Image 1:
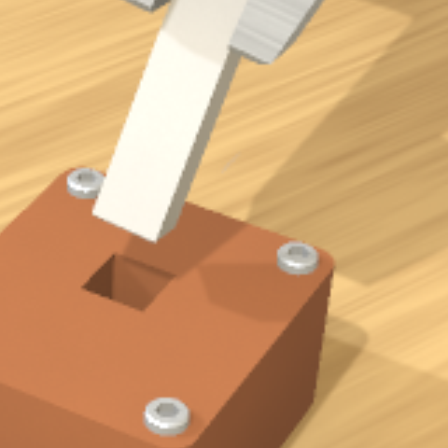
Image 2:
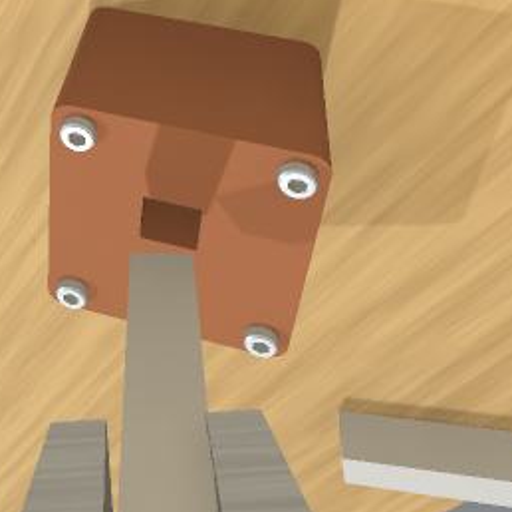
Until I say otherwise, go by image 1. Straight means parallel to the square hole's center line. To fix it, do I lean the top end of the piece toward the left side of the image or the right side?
Left side
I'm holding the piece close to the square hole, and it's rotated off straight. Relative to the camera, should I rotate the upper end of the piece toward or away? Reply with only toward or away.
toward
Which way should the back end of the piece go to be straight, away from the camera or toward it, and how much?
Toward the camera, 18 degrees.
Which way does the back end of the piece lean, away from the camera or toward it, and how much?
Away from the camera, 18 degrees.
